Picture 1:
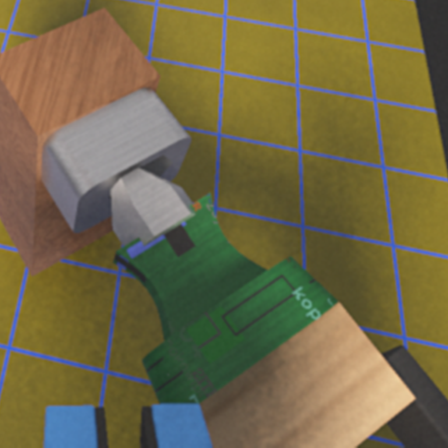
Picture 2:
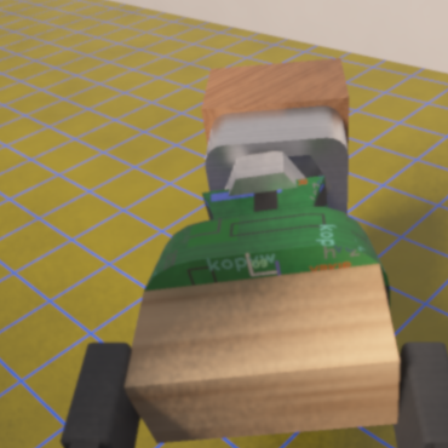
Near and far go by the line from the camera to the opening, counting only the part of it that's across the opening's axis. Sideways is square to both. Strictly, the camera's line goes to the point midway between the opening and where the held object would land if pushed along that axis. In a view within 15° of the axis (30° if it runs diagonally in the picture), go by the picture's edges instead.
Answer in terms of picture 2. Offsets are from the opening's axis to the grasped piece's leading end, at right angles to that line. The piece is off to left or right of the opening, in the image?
Left

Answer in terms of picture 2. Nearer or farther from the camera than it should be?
nearer

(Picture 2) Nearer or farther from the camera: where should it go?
farther

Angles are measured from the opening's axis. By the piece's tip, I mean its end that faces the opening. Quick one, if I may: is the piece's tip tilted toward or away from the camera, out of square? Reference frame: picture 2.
Toward

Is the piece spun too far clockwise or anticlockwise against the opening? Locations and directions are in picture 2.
anticlockwise
